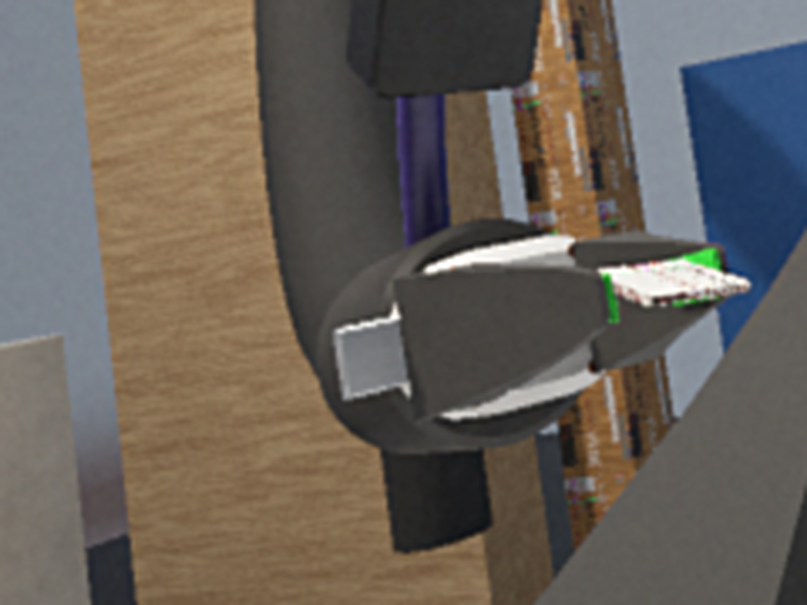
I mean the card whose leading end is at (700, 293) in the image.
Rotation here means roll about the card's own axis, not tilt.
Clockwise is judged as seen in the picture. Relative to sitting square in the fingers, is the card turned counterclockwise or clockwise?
Clockwise
